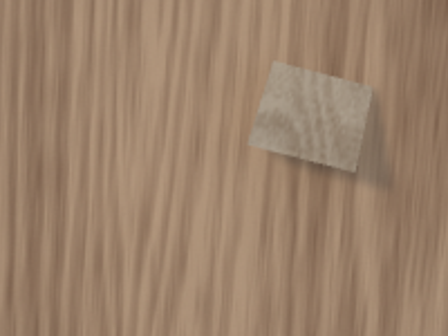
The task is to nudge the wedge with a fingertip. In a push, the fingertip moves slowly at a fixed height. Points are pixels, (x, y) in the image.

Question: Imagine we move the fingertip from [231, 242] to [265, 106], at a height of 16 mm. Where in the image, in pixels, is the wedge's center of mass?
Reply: [310, 126]

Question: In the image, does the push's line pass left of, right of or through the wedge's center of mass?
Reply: Left of it

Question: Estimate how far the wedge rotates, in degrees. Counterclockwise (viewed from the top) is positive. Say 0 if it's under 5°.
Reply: -35
